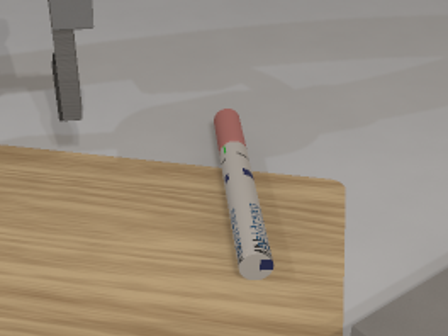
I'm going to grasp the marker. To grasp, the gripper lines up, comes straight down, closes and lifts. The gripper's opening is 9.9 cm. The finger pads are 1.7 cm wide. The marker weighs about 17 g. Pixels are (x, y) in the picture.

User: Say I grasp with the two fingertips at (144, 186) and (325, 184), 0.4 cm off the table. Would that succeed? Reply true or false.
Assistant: true
